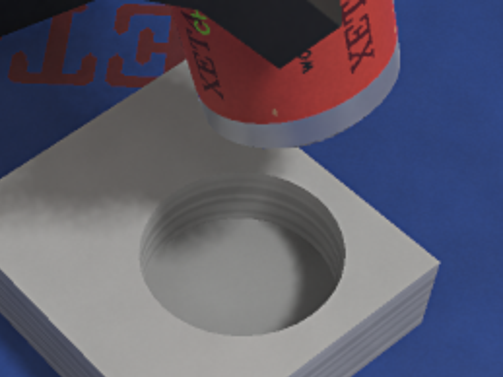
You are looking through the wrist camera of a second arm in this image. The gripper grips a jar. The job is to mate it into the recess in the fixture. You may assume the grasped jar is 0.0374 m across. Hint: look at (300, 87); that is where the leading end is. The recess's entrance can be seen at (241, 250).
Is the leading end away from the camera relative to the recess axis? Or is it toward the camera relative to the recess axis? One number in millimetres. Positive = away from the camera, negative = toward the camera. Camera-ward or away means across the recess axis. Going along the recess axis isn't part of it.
+17.8
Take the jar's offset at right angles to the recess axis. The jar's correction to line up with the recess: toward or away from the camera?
Toward
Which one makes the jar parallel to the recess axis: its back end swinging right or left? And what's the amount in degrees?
right, 15 deg
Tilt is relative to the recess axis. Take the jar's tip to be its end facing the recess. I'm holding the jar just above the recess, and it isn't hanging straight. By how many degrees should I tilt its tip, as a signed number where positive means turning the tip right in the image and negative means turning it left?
-15°
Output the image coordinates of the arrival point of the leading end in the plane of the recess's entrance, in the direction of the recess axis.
(289, 186)
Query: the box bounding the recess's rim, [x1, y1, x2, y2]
[138, 172, 344, 336]
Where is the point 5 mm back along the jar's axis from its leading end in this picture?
(295, 65)
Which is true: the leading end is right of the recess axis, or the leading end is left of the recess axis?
right
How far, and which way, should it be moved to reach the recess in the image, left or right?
8.8 mm left
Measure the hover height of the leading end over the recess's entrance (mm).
27.3 mm
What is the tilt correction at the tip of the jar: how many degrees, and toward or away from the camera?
6° away from the camera
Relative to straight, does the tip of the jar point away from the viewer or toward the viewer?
toward
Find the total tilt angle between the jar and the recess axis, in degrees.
16 deg
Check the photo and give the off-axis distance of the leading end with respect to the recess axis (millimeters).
19.9 mm
